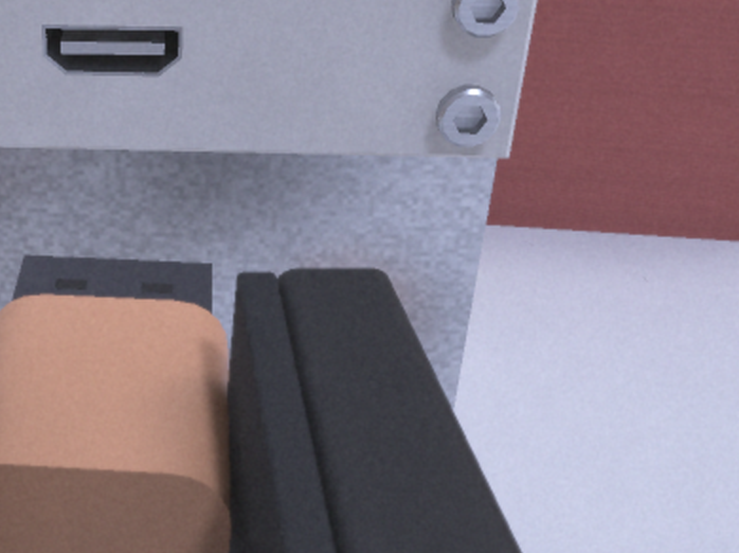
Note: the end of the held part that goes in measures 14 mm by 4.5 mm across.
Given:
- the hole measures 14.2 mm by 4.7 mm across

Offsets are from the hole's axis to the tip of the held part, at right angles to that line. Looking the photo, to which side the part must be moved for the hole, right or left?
Left
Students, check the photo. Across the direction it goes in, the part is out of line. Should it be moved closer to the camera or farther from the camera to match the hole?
Closer
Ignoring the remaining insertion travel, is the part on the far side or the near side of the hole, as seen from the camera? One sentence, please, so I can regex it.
It is on the far side.
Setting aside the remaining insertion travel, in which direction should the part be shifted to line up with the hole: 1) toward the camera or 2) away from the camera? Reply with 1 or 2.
1
